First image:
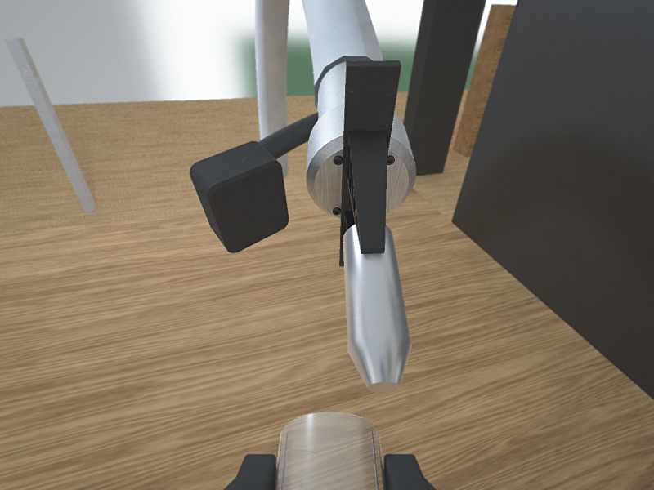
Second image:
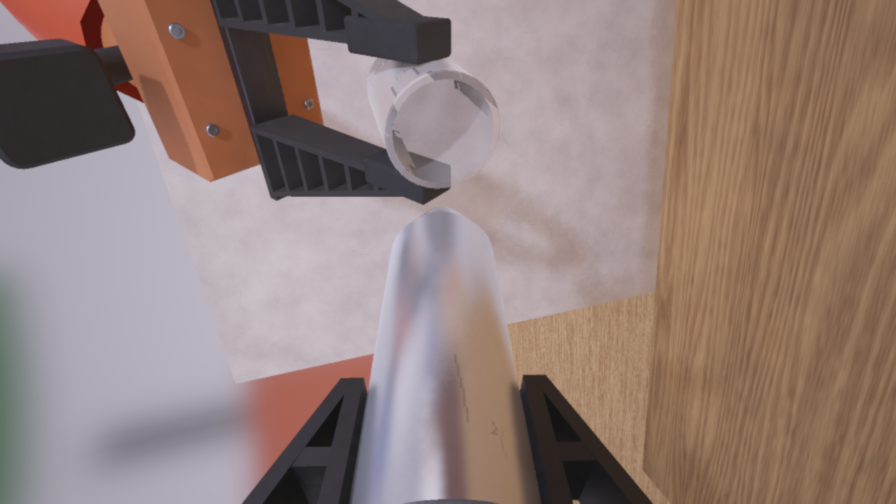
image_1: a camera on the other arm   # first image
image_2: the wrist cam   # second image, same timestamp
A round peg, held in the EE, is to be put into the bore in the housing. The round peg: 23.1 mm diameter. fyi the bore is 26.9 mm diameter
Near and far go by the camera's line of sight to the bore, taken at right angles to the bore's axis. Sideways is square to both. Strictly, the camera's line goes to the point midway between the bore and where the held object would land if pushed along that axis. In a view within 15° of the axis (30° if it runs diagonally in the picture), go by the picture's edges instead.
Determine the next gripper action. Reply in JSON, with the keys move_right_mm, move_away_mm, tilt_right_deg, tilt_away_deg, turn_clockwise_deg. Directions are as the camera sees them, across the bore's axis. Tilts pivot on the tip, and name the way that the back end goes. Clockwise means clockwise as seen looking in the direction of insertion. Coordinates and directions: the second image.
{"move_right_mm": 12.1, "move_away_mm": -14.2, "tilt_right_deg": 12, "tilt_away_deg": 7, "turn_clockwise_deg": 0}
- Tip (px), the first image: (383, 387)
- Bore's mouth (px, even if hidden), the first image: (330, 436)
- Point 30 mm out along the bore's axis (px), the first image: (330, 356)
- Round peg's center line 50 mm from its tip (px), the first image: (371, 269)
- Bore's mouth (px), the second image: (444, 134)
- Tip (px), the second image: (441, 225)
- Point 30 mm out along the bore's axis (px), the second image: (482, 186)
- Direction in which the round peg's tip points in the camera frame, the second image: [-0.02, -0.59, 0.81]
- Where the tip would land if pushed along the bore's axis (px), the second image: (429, 199)
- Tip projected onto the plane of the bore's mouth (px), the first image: (389, 429)
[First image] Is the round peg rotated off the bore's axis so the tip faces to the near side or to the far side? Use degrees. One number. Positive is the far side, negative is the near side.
14
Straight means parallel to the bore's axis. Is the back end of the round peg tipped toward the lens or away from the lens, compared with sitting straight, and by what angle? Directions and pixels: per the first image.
Toward the lens, 14°
